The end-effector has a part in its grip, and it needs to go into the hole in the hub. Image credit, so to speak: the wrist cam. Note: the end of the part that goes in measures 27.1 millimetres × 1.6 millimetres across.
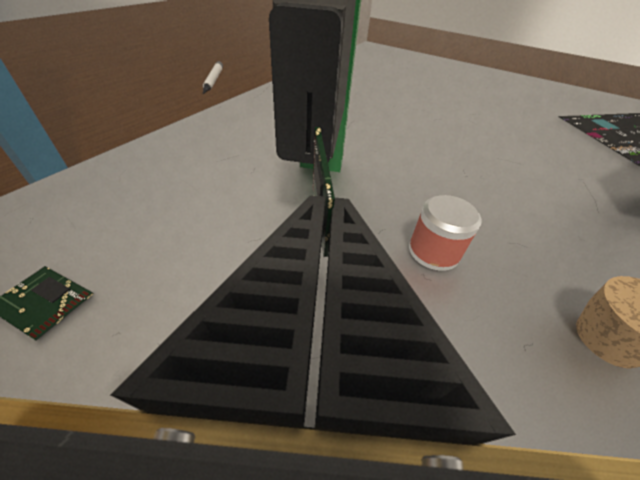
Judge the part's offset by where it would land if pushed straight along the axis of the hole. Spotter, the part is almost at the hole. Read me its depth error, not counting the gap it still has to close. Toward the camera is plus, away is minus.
+3 mm
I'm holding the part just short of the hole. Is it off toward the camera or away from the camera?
It's off toward the camera.
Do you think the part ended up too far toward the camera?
Yes
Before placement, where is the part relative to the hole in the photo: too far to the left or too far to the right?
It's too far to the right.
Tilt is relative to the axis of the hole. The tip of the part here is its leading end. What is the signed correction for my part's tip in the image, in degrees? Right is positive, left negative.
17°
